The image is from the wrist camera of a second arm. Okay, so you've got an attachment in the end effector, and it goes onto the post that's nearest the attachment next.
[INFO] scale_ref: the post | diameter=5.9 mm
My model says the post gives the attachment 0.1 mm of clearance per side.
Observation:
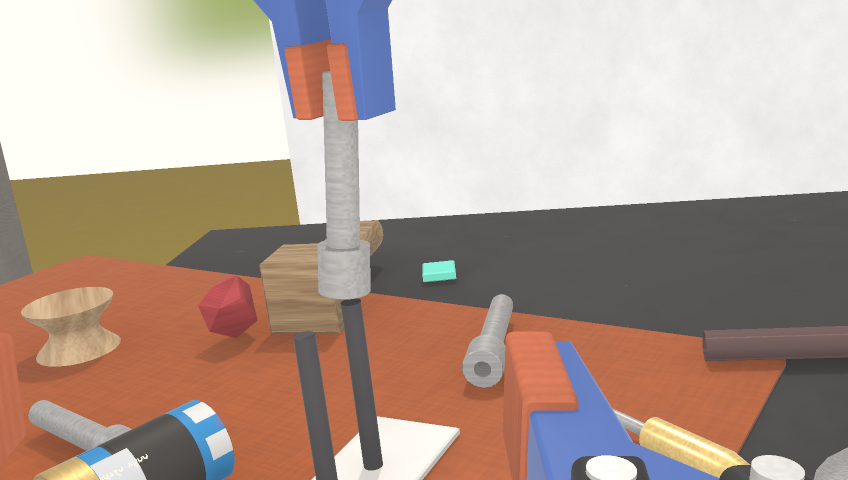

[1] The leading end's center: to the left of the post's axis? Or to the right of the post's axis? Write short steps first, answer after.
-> Leading end at (344, 291), post at (350, 301)
Gap along the axis ≈ 3.2 mm
Pushed straight on, it lands at (346, 302)
Its miss has a component of 4.6 px to the left
Scale that way ≈ 3.52 px/mm
Offset = 4.6 / 3.52 = 1.3 mm
Answer: Left

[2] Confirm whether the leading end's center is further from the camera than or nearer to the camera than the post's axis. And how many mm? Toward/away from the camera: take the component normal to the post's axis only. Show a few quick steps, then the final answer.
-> Leading end at (344, 291), post at (350, 301)
Gap along the axis ≈ 3.2 mm
Pushed straight on, it lands at (346, 302)
Its miss has a component of 0.5 px further from the camera
Scale that way ≈ 1.21 px/mm
Offset = 0.5 / 1.21 = 0.4 mm
Answer: 0.4 mm further

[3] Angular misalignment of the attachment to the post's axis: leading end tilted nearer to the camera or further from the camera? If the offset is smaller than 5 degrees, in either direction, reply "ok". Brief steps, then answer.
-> Leading end at (344, 291)
30 mm back along its center line: (342, 188)
If it were straight, that would be at (330, 189)
The difference has a component of 0.5 px further from the camera
At about 0.8 px/mm, that's 0.5 / 0.8 = 0.6 mm
Its rear end leans asin(0.6 / 30) = 1° that way, so its leading end points nearer to the camera
Answer: ok

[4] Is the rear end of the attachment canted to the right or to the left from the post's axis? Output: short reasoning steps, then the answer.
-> Leading end at (344, 291)
30 mm back along its center line: (342, 188)
If it were straight, that would be at (330, 189)
The difference has a component of 12.1 px to the right
At about 3.65 px/mm, that's 12.1 / 3.65 = 3.3 mm
Its rear end leans asin(3.3 / 30) = 6° that way, so its leading end points to the left
Answer: Right

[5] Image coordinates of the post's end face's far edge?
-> (350, 298)

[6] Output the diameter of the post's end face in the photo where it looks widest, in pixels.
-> 21

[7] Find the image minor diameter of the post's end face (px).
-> 7

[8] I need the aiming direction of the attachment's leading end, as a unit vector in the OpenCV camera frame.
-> [0.00, 0.97, 0.26]
